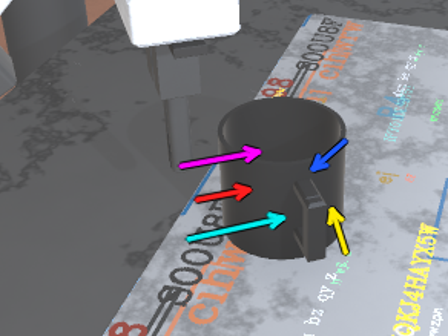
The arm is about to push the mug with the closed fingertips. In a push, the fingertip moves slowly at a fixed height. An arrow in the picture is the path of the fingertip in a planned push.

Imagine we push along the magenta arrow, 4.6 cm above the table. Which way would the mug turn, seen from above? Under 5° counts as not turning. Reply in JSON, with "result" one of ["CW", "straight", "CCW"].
{"result": "CW"}
